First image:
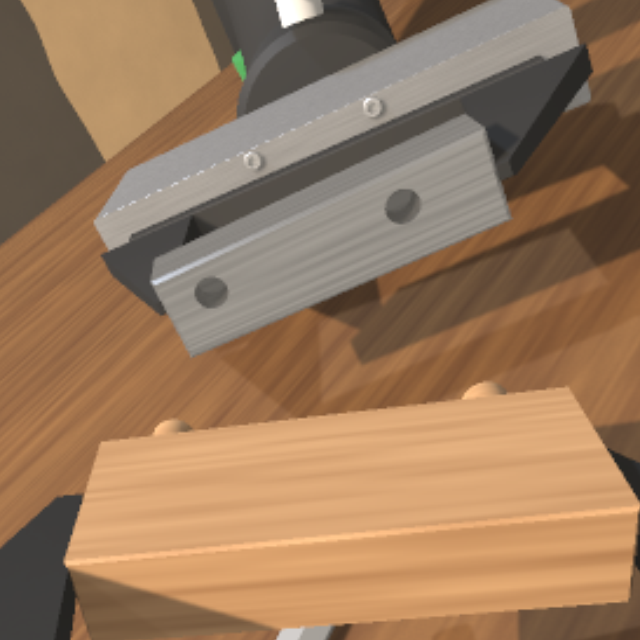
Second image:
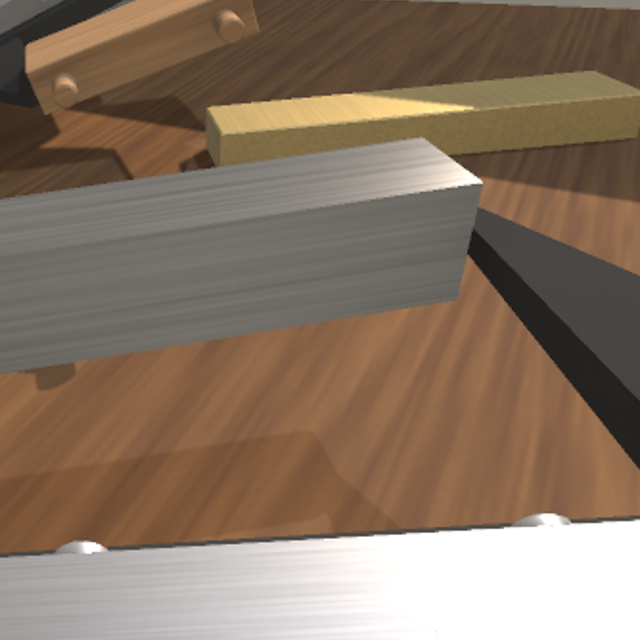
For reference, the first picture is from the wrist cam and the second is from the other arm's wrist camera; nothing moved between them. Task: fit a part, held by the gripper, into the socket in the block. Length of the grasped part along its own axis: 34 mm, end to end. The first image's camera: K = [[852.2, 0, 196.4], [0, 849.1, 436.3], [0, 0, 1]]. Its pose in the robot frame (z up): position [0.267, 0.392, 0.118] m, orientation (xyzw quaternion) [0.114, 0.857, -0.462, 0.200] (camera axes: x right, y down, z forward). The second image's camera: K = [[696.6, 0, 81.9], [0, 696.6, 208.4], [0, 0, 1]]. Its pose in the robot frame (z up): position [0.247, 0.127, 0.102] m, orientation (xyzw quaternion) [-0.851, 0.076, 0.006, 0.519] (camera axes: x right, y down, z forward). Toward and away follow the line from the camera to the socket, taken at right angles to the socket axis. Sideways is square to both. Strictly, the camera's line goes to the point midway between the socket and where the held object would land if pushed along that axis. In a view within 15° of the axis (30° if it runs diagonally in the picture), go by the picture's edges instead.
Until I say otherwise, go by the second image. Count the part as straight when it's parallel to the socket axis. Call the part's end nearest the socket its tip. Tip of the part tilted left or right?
Left

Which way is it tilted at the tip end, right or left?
left

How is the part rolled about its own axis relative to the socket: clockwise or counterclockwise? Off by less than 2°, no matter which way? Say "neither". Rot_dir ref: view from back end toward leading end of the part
Clockwise

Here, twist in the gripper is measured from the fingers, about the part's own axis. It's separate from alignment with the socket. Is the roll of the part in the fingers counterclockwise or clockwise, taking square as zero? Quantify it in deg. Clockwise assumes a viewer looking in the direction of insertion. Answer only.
Counterclockwise, 5°

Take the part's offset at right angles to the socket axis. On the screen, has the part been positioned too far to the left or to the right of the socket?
It has been positioned too far to the right.

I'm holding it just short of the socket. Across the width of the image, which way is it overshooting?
To the right.
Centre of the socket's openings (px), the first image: (304, 250)
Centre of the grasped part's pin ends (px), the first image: (325, 418)
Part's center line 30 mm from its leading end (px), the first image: (340, 556)
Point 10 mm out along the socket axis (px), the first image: (309, 266)
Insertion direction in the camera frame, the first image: [0.01, -0.51, 0.86]
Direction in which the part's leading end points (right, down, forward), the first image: [0.07, -0.53, 0.84]
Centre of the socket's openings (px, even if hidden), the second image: (214, 207)
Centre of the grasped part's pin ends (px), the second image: (147, 64)
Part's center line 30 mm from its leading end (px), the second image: (132, 30)
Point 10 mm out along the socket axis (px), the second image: (197, 178)
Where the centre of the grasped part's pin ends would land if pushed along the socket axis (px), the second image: (238, 203)
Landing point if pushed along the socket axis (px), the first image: (287, 258)

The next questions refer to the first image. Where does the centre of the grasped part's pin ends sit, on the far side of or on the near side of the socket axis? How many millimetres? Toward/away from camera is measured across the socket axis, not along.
Far side, 0.4 mm

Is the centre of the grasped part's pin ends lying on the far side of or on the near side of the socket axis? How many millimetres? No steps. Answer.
Far side, 0.4 mm
